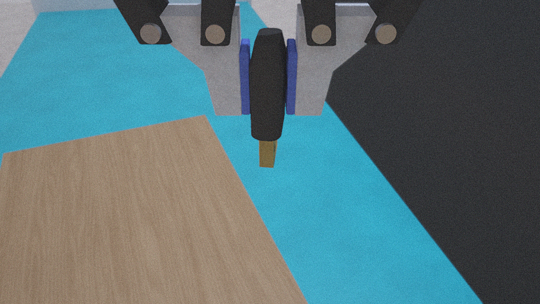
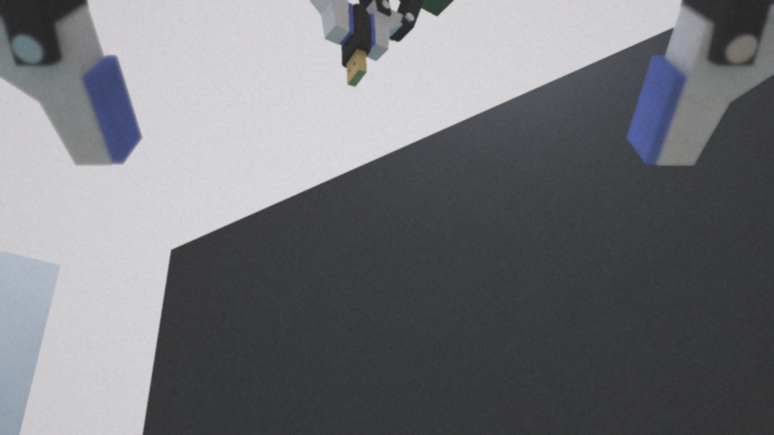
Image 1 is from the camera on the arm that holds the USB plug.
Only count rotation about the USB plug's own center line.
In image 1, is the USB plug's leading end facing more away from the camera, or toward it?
Away
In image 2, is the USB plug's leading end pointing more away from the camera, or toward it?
Toward
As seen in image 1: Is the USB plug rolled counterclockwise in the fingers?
No
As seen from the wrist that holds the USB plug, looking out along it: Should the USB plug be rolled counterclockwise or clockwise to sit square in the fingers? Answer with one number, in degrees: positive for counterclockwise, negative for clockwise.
7
